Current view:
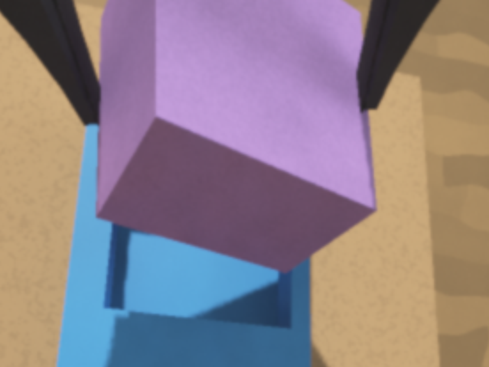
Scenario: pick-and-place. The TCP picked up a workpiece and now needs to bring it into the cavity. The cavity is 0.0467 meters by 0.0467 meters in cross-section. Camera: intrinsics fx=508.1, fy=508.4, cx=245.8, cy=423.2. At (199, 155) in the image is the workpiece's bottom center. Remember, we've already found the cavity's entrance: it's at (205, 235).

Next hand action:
Swing the workpiece's rear end 22° to the left, pivoting on its bottom. Turn it 4° clockwise, as seen from its rear end. Shift the workpiece 4 mm to the right and 6 mm nearer to the camera. Then slide it straight in.
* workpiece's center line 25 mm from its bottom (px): (263, 71)
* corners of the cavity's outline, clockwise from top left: (120, 144), (292, 173), (291, 328), (103, 307)
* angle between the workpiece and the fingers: 34°
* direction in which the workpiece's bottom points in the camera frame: [-0.54, 0.17, 0.82]
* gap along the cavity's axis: 21 mm
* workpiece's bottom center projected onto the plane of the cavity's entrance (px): (191, 213)
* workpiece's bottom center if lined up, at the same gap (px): (216, 180)
